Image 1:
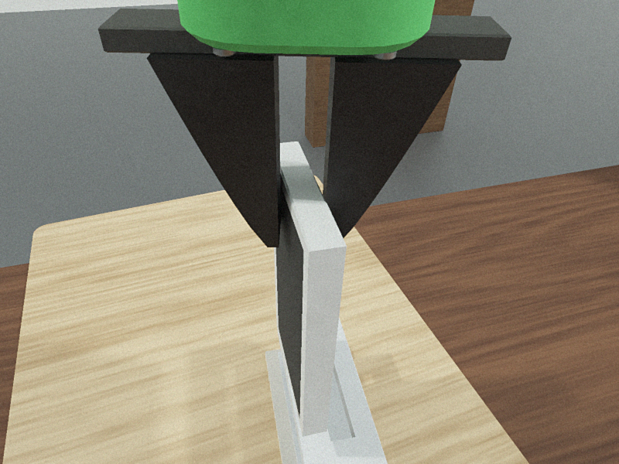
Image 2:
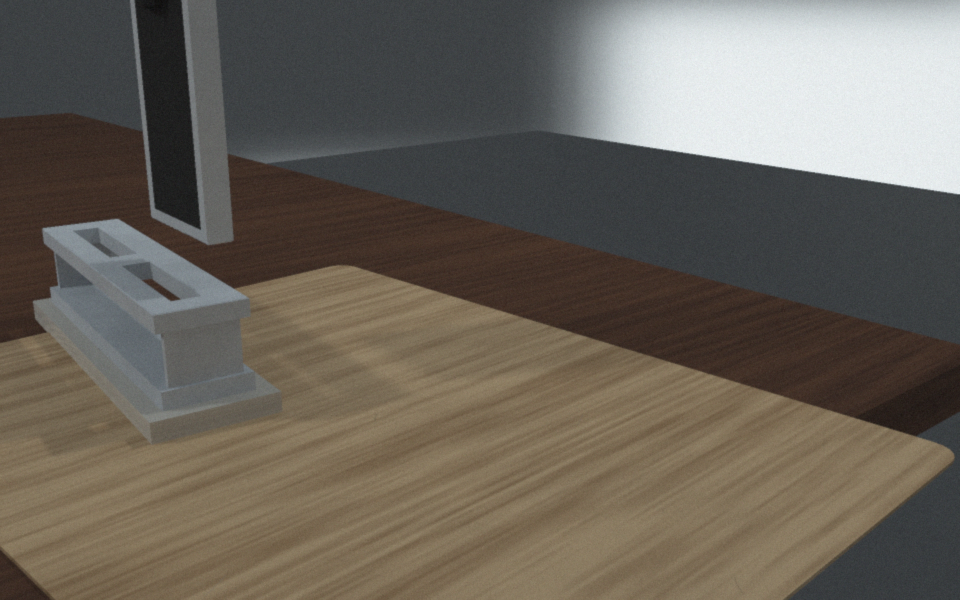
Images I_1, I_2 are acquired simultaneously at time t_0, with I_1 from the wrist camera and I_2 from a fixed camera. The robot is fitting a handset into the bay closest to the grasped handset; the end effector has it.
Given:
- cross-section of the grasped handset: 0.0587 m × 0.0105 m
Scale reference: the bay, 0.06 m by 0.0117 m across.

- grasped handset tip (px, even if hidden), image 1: (299, 373)
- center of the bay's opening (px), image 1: (327, 381)
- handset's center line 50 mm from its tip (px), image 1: (300, 302)
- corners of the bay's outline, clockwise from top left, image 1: (304, 335), (325, 331), (355, 437), (330, 441)
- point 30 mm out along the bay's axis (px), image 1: (330, 345)
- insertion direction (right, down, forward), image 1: [-0.01, 0.77, 0.64]
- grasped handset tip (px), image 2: (190, 229)
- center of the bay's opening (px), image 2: (159, 280)
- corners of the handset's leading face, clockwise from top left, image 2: (153, 218), (174, 215), (231, 241), (208, 245)
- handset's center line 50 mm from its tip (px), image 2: (179, 102)
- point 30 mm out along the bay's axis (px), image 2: (152, 205)
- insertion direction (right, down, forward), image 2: [0.00, 0.95, 0.30]
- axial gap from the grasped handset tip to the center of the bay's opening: 17 mm
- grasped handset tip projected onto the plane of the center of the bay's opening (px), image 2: (194, 271)
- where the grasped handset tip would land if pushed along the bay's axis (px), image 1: (298, 393)
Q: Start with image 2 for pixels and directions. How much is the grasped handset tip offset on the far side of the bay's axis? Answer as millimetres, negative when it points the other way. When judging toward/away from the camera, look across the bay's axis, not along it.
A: 9
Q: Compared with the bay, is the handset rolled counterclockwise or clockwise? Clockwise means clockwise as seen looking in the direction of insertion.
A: counterclockwise
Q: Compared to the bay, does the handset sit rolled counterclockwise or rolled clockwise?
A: counterclockwise
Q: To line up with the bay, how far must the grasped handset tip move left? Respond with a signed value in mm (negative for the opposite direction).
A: 14
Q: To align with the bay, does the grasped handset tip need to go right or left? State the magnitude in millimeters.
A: left, 14 mm
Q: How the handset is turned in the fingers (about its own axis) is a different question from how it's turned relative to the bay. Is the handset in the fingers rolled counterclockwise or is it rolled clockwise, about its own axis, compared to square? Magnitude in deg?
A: counterclockwise, 13.7°
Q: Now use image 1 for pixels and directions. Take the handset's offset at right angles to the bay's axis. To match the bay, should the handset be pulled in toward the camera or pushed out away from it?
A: Pushed out
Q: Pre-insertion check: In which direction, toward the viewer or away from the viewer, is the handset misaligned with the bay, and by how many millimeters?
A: Toward the viewer, 8 mm
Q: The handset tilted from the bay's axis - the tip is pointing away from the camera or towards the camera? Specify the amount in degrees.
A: 0.0°
